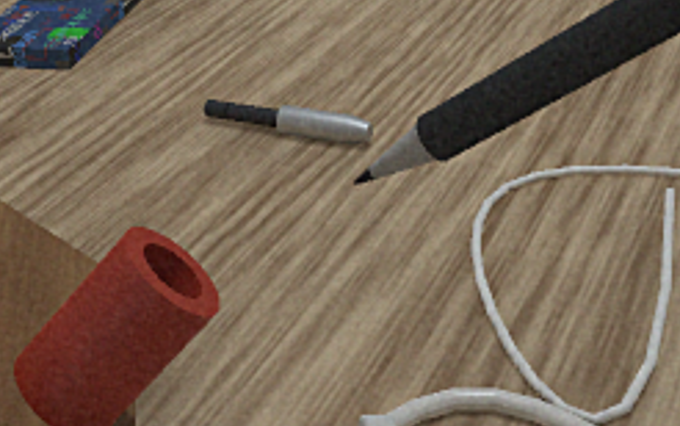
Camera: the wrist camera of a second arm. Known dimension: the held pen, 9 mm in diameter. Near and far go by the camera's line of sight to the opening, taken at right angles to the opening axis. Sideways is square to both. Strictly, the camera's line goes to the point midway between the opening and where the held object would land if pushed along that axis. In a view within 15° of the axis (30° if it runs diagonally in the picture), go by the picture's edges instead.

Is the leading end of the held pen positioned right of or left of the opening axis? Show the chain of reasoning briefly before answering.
Leading end at (355, 182), opening at (173, 270)
Gap along the axis ≈ 34.2 mm
Pushed straight in, it lands at (236, 308)
Its miss has a component of 72.3 px right
Scale that way ≈ 5.29 px/mm
Offset = 72.3 / 5.29 = 13.7 mm
Answer: Right

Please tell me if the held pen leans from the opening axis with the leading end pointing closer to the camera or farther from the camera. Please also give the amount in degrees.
21° farther

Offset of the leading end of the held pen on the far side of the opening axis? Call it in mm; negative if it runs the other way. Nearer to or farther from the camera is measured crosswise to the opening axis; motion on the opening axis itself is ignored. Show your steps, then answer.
Leading end at (355, 182), opening at (173, 270)
Gap along the axis ≈ 34.2 mm
Pushed straight in, it lands at (236, 308)
Its miss has a component of 15.5 px farther from the camera
Scale that way ≈ 2.06 px/mm
Offset = 15.5 / 2.06 = 7.5 mm
Answer: 7.5
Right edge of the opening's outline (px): (200, 296)
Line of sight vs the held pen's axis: 56°
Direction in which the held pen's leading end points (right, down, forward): [-0.60, 0.43, 0.67]
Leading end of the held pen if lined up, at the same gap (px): (291, 139)
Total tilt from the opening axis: 25°
